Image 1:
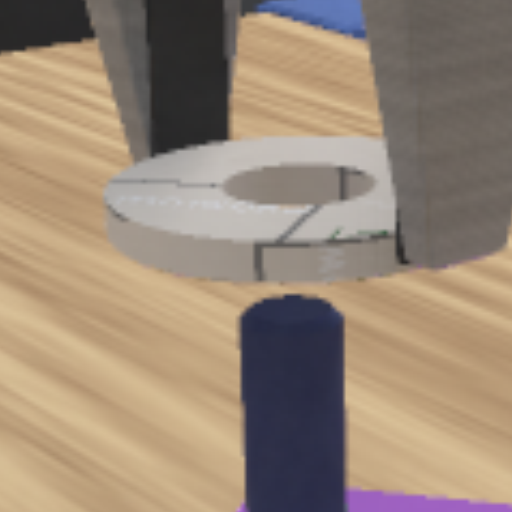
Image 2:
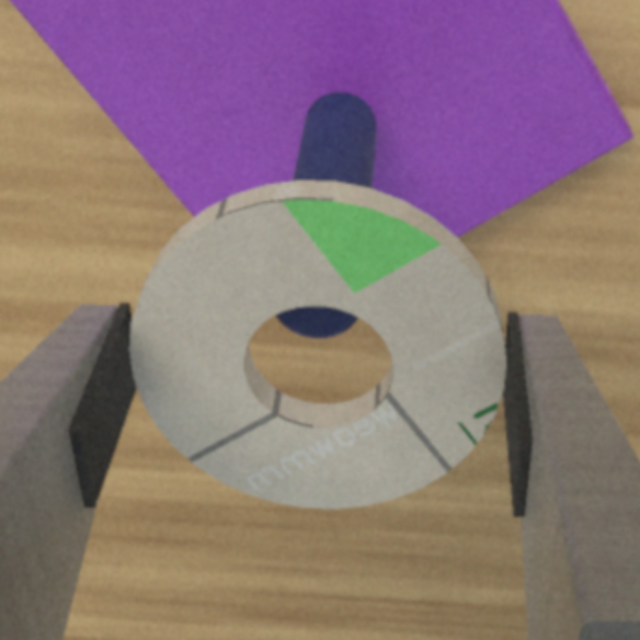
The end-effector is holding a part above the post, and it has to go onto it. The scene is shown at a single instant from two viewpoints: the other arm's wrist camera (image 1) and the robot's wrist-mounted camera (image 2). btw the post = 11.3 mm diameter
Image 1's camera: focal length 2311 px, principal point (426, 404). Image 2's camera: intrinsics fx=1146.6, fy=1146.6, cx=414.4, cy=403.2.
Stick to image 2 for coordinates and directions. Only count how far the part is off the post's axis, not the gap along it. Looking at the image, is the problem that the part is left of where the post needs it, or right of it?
It's right of it.

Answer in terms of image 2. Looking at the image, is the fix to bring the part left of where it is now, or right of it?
The fix is to bring it left.

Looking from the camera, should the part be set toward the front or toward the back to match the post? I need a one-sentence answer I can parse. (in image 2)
It should be set toward the back.

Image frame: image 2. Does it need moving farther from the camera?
Yes.
